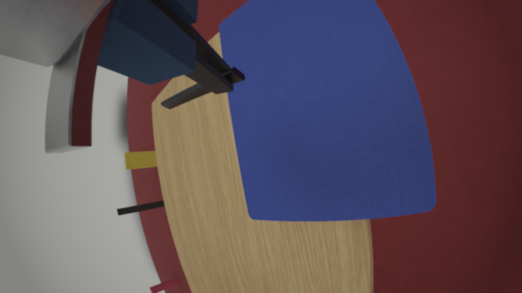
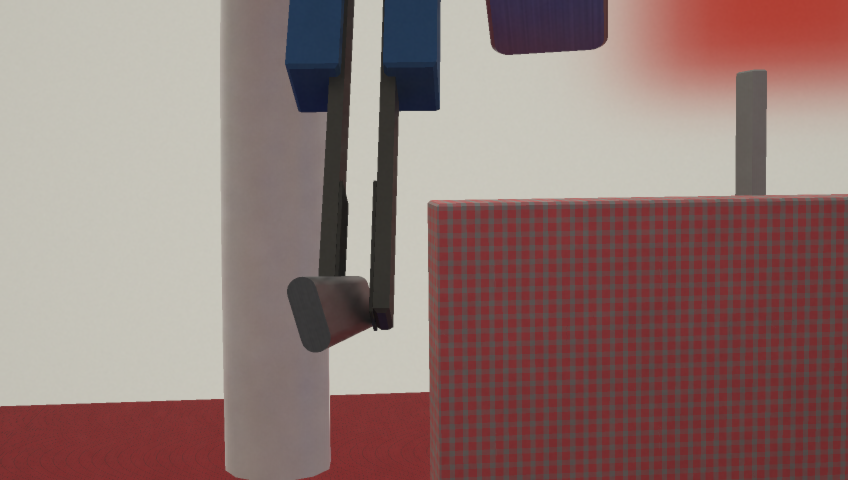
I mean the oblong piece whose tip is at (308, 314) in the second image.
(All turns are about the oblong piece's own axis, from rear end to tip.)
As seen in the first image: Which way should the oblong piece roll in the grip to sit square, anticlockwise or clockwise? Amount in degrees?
Anticlockwise, 17°
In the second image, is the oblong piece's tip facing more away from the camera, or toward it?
Toward
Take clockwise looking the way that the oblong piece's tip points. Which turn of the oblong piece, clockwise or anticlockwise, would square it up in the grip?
Anticlockwise
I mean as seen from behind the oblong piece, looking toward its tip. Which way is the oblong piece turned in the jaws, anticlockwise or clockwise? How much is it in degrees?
Clockwise, 17°
